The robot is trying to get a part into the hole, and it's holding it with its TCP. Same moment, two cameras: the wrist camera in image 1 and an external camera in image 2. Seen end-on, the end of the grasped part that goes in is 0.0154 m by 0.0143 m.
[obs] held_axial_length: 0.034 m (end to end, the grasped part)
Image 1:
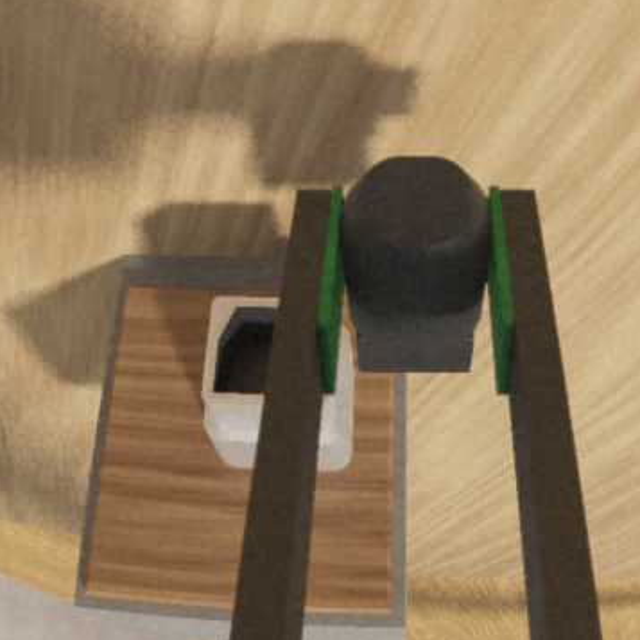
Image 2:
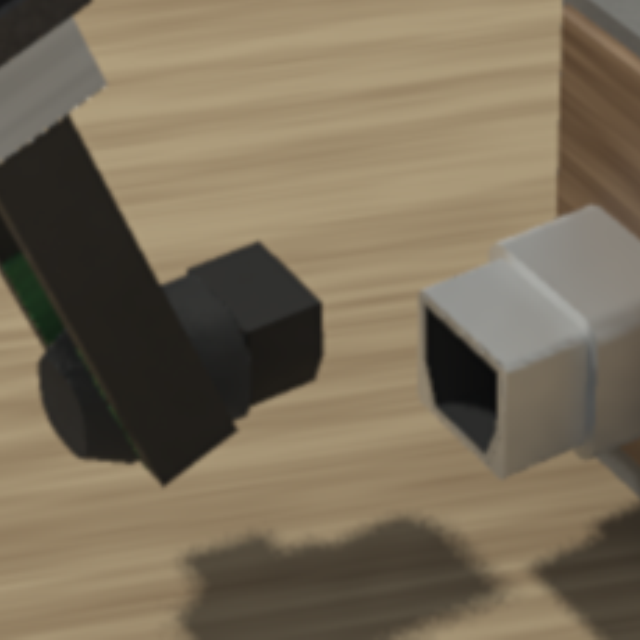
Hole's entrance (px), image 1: (268, 350)
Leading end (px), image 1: (414, 328)
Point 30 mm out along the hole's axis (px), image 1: (238, 255)
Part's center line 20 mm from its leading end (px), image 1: (415, 258)
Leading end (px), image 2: (293, 314)
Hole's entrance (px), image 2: (460, 384)
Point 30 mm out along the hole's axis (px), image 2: (255, 469)
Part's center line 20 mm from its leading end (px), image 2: (157, 369)
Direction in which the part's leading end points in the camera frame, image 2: [0.86, -0.30, 0.41]
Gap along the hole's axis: 10.7 mm
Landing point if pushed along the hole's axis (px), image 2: (363, 286)
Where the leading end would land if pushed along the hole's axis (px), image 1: (414, 357)
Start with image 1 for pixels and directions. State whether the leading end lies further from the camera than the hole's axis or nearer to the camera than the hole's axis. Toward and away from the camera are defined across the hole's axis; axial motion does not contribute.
Nearer
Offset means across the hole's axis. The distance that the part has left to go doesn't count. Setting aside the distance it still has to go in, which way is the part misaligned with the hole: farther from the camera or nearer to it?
Nearer
